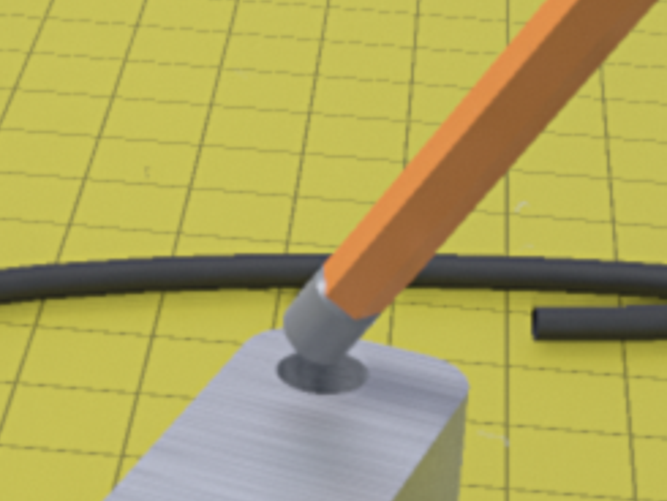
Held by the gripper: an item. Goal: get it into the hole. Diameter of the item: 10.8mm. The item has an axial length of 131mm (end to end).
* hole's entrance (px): (322, 371)
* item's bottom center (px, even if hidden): (313, 335)
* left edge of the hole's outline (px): (276, 368)
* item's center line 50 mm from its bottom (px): (479, 142)
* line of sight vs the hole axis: 62 degrees
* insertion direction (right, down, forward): [-0.06, 0.94, 0.33]
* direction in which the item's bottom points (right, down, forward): [-0.45, 0.61, 0.65]
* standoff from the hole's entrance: 6.4 mm
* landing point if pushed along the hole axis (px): (310, 374)
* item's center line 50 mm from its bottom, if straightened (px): (335, 15)
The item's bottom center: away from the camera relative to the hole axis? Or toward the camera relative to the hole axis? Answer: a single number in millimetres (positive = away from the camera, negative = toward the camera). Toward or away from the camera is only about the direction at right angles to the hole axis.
-1.1
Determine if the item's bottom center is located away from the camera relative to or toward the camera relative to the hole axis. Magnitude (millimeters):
toward, 1.1 mm
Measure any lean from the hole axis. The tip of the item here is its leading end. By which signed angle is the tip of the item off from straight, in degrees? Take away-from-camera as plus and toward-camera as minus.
+26°
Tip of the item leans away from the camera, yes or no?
Yes
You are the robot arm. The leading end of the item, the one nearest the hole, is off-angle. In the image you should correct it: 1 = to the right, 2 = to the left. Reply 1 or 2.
1
